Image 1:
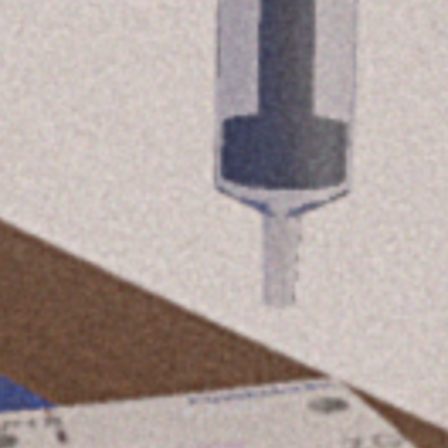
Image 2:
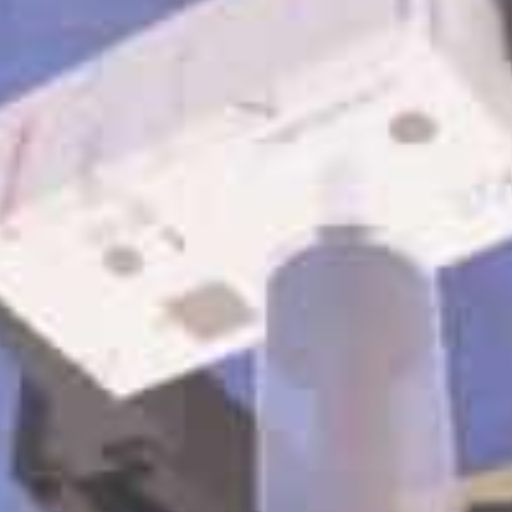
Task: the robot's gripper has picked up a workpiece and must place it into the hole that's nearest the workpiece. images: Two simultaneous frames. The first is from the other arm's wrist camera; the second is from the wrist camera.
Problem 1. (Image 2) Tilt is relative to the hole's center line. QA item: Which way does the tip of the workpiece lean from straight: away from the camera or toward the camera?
The tip leans 2° toward the camera.

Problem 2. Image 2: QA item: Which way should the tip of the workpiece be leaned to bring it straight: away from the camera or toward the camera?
The tip should be leaned 2° away from the camera.

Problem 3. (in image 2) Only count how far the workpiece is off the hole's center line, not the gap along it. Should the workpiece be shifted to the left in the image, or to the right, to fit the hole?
It should be shifted to the right.

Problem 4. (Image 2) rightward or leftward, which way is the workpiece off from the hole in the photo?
leftward

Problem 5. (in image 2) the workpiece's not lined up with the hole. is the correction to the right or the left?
to the right

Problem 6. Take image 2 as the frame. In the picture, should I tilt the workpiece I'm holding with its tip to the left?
No

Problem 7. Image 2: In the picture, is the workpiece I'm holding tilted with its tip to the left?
Yes

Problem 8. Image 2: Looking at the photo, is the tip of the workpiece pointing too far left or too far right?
It's pointing too far left.

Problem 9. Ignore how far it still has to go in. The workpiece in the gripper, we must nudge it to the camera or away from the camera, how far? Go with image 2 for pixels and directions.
Away from the camera, 4.7 mm.
